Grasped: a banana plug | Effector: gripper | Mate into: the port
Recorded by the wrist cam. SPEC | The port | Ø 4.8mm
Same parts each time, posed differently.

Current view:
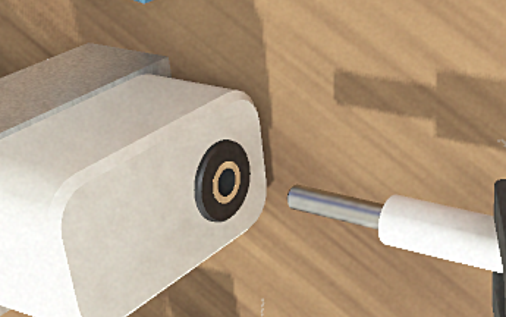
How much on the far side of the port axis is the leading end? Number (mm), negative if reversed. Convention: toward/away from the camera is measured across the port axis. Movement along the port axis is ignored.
0.2

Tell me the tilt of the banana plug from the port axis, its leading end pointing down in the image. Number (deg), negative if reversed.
0

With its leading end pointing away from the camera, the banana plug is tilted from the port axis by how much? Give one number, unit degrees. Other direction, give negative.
0

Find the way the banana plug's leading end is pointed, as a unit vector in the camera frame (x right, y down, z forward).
[-0.87, -0.23, 0.44]

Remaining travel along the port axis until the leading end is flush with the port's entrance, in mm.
12.7 mm

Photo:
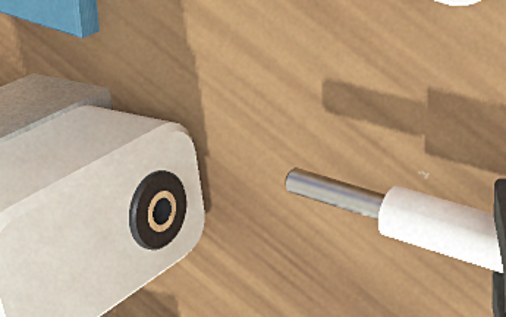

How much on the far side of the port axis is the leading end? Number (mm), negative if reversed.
-2.0

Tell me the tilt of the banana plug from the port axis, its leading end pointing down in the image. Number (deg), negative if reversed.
-4

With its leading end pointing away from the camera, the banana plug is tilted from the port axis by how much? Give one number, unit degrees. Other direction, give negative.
-2

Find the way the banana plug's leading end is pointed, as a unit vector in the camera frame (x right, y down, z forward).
[-0.87, -0.30, 0.39]

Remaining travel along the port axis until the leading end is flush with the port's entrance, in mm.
24.6 mm

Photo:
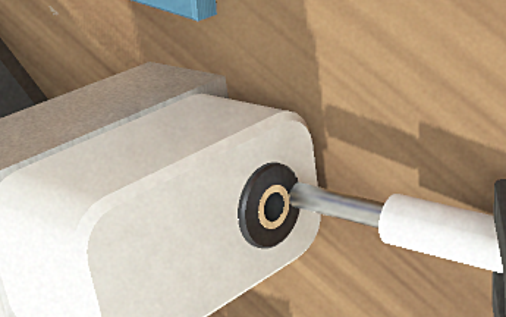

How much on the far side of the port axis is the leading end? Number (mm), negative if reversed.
3.6

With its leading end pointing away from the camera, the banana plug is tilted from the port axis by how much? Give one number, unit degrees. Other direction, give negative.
-6

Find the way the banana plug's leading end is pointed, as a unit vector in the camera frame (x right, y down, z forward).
[-0.86, -0.24, 0.45]

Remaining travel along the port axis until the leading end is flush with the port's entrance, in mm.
0.3 mm

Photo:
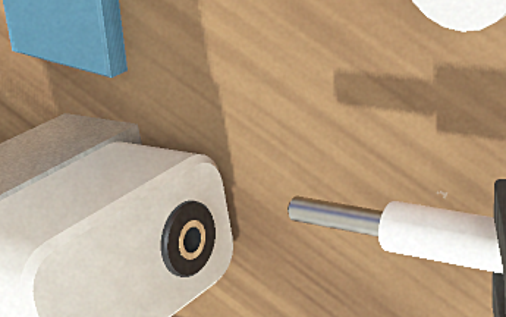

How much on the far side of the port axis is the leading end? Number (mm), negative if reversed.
-6.3

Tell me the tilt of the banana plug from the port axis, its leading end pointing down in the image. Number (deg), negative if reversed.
0

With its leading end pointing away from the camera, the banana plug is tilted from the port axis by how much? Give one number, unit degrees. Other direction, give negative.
0

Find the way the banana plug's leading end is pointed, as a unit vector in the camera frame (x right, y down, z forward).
[-0.87, -0.18, 0.46]

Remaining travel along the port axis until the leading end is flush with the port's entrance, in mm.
23.6 mm

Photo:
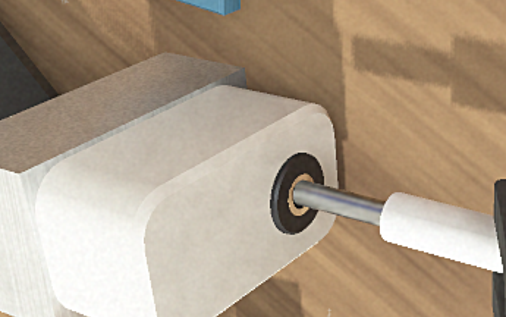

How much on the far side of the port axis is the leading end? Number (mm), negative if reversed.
-4.3

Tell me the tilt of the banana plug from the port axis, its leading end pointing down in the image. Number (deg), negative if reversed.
0

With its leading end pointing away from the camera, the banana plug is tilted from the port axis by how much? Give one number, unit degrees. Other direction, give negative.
0

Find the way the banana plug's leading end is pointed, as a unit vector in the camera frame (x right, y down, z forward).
[-0.85, -0.25, 0.47]

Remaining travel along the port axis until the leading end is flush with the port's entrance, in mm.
2.1 mm

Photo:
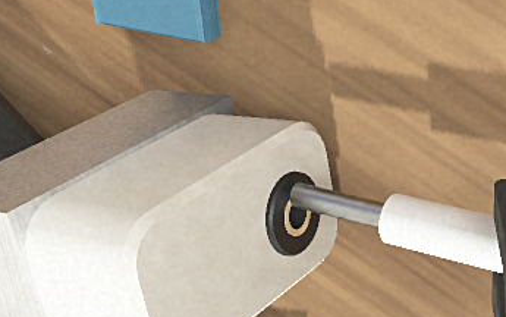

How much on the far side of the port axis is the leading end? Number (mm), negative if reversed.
-2.0

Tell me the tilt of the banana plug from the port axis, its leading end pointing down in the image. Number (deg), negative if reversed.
-5

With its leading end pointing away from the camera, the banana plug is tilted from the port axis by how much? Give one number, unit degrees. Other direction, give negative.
-3

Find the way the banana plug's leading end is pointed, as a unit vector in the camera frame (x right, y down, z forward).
[-0.86, -0.24, 0.45]

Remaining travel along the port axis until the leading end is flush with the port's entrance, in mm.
0.3 mm

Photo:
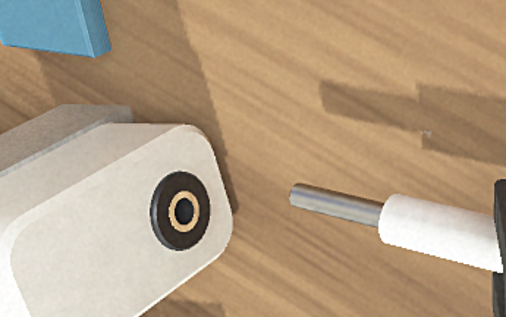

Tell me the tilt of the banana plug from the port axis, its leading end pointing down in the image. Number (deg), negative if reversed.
-8

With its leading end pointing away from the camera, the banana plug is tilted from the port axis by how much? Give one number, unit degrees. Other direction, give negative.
-5

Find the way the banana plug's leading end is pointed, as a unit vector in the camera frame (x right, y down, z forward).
[-0.86, -0.24, 0.45]

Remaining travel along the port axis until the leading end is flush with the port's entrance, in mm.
23.7 mm

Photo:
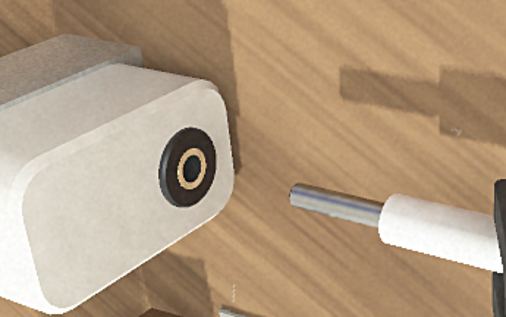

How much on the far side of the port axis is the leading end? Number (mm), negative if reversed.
0.0

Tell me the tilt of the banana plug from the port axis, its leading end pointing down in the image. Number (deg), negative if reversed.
0

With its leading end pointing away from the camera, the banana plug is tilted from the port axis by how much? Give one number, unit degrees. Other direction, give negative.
0

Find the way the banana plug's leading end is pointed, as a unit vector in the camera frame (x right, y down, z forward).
[-0.86, -0.24, 0.45]

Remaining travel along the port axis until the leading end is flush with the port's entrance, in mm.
21.1 mm
